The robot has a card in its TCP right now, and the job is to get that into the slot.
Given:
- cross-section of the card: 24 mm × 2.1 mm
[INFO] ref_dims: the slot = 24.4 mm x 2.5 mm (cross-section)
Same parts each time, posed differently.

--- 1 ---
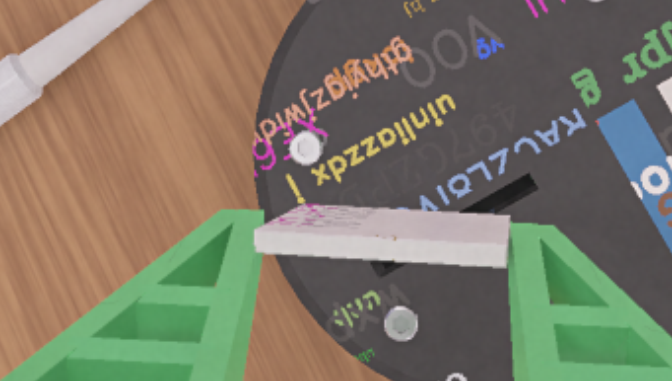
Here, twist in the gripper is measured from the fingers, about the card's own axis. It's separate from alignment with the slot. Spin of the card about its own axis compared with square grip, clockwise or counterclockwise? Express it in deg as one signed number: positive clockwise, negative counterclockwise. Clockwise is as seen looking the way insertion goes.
0

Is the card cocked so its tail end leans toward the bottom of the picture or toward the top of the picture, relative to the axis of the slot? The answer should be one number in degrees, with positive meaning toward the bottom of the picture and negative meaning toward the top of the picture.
1
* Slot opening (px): (454, 225)

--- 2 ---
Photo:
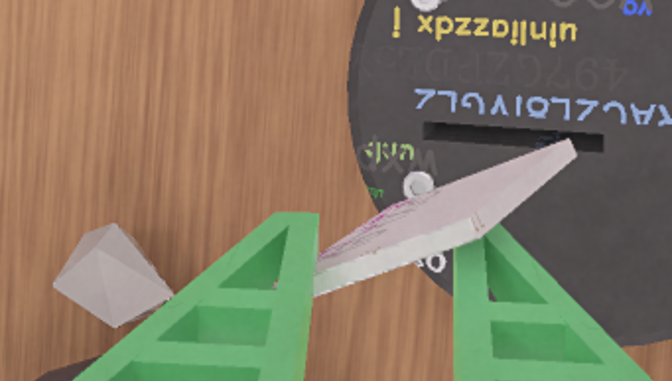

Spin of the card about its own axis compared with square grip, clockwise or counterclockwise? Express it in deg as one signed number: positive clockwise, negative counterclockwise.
-28

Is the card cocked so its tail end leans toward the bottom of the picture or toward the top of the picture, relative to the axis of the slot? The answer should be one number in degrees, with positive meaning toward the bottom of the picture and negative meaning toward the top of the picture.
4
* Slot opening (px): (512, 136)

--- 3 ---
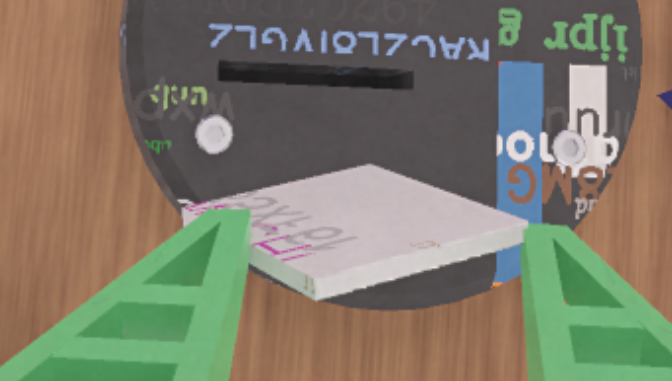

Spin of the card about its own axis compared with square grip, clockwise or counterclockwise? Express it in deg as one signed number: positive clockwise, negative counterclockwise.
-8

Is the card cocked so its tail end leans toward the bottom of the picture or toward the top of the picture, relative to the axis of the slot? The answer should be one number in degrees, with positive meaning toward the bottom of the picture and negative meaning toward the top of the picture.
11
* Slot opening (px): (317, 75)

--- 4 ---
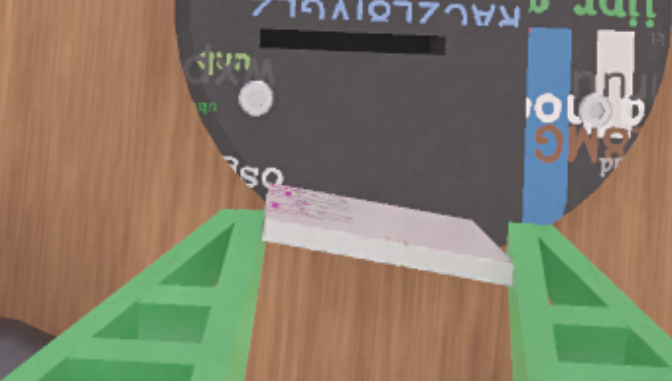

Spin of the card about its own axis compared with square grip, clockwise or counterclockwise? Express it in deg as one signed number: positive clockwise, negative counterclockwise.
8

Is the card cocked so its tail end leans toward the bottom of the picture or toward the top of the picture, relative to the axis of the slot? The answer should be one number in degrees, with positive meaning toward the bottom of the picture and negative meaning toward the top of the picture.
0
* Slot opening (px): (353, 42)

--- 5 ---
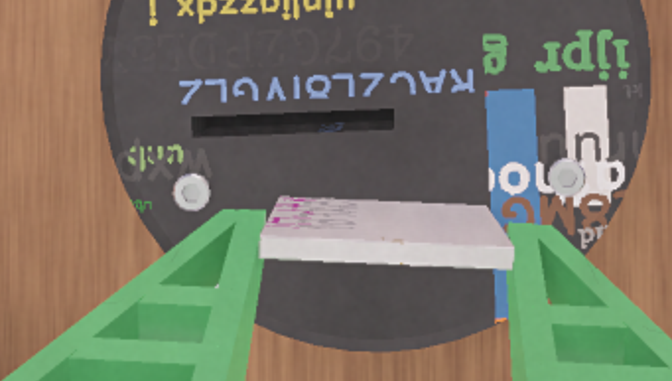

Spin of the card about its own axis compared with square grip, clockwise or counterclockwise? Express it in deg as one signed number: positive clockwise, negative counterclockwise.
0

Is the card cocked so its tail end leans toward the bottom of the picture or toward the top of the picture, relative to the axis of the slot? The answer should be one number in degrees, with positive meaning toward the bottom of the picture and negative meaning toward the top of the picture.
-1
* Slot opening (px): (292, 123)
